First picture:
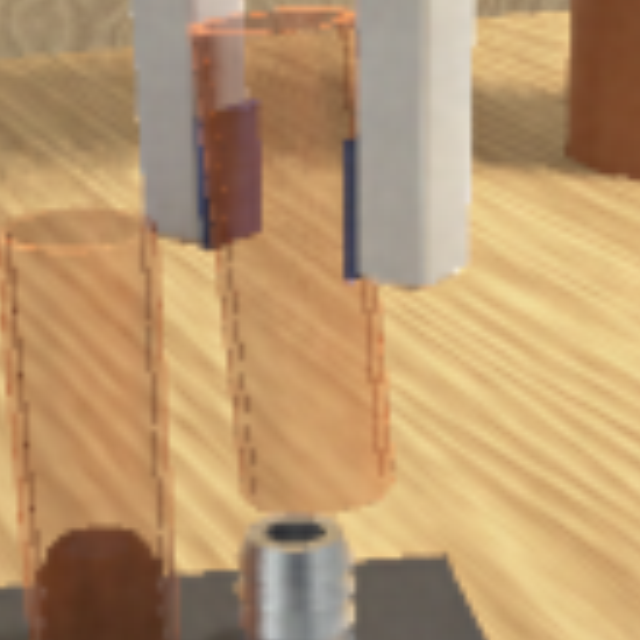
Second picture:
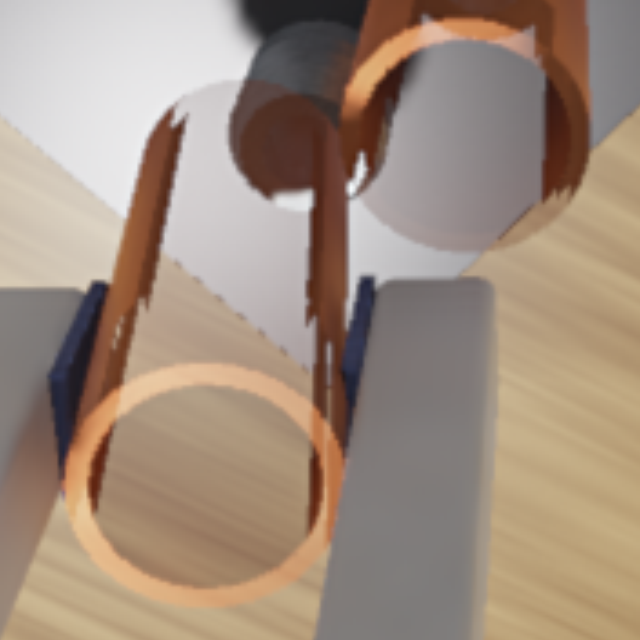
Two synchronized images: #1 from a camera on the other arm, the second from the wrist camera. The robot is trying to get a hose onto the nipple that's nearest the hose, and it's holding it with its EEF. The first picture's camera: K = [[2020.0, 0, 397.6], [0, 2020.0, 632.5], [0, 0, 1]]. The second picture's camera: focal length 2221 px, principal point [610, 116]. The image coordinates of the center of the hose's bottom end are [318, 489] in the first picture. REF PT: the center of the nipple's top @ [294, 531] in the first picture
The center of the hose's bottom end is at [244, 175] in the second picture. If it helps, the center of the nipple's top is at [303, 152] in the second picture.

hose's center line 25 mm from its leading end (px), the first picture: [297, 277]
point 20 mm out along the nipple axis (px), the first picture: [290, 371]
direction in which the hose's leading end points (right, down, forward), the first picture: [0.08, 0.91, 0.41]
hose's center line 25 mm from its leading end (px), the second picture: [229, 301]
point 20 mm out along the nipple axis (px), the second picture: [275, 247]
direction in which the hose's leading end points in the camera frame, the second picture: [-0.11, -0.35, 0.93]
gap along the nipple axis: 6.7 mm
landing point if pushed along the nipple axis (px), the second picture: [255, 145]
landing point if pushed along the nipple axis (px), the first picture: [319, 542]
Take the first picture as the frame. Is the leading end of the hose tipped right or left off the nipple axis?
right
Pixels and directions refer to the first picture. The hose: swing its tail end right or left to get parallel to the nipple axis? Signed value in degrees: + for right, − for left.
4
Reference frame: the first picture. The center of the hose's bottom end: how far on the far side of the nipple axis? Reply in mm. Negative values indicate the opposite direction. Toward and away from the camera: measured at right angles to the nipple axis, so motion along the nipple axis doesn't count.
-3.2
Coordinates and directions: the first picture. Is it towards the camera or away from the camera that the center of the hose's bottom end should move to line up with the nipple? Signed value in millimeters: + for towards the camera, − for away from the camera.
-3.2
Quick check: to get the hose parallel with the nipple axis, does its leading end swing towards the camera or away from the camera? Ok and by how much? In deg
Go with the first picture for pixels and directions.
3° away
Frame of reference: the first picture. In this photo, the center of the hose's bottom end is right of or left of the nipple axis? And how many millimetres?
2.9 mm right
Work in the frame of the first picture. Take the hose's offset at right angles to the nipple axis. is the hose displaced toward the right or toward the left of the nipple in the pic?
toward the right
